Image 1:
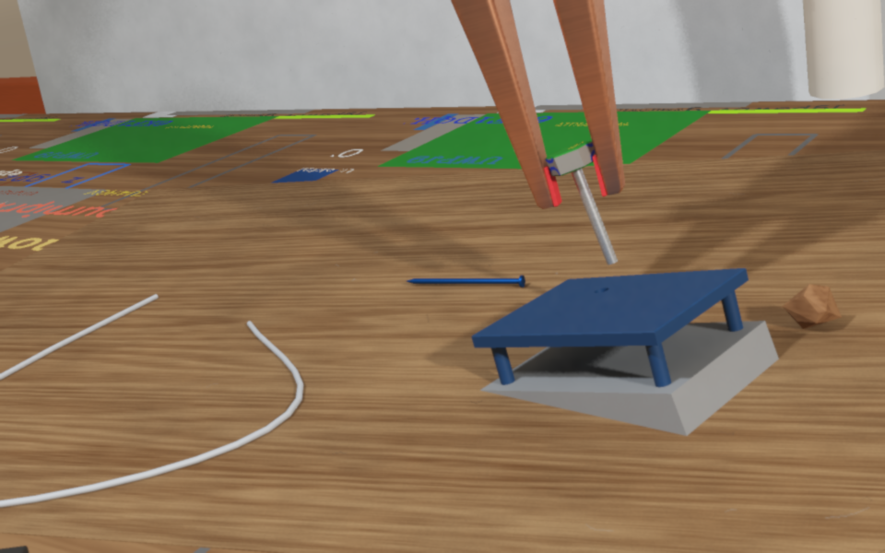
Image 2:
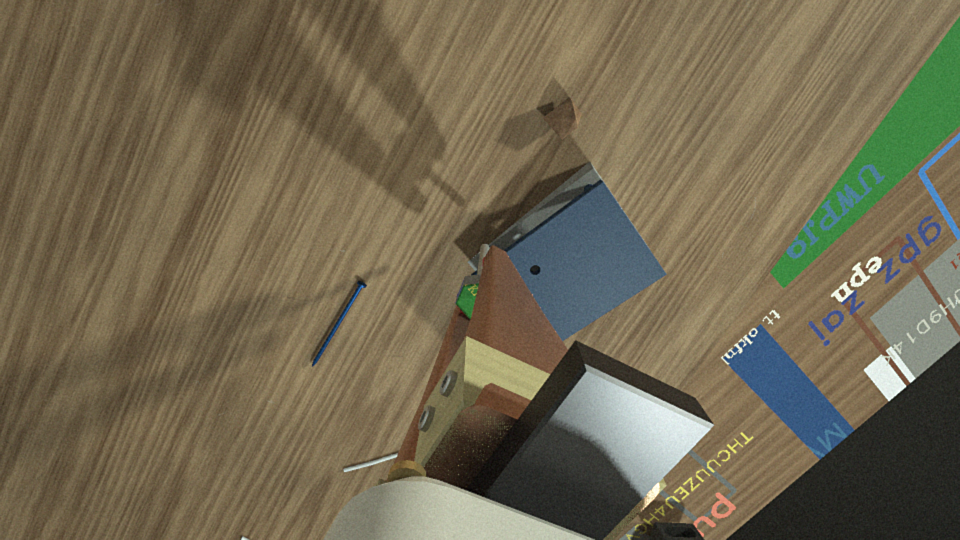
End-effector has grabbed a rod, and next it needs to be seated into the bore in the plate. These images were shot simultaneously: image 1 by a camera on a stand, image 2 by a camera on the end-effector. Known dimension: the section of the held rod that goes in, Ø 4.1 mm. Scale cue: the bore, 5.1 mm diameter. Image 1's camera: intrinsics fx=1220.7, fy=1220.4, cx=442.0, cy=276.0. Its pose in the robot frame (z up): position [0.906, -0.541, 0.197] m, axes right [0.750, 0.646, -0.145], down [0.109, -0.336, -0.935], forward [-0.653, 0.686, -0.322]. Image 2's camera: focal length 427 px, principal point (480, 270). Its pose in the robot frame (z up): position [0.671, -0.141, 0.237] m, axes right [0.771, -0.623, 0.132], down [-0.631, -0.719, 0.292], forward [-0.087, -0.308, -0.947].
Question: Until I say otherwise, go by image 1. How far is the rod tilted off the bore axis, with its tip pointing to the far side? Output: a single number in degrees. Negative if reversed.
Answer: -1.7
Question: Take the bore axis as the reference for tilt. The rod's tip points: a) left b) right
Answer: b
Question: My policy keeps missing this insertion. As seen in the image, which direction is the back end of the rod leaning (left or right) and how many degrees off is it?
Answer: Left, 6.9 degrees
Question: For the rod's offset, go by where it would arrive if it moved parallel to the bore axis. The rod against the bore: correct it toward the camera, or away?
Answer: toward the camera
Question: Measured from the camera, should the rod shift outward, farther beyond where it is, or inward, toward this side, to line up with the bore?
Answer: Inward
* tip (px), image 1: (612, 262)
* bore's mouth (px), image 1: (601, 290)
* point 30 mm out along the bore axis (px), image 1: (580, 207)
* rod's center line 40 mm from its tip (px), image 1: (572, 160)
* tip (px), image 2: (484, 247)
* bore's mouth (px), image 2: (535, 270)
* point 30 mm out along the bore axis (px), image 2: (544, 299)
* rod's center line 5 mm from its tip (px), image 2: (484, 252)
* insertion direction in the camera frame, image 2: [0.00, -0.39, 0.92]
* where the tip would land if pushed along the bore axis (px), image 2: (484, 245)
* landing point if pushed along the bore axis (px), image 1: (614, 268)
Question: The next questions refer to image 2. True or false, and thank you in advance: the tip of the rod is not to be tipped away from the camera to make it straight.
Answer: False
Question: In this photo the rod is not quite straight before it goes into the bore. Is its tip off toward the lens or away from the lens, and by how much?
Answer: Toward the lens, 5.6°
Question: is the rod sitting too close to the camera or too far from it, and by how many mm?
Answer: too close to the camera, 16 mm
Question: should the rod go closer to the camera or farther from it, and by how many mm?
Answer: farther from the camera, 16 mm
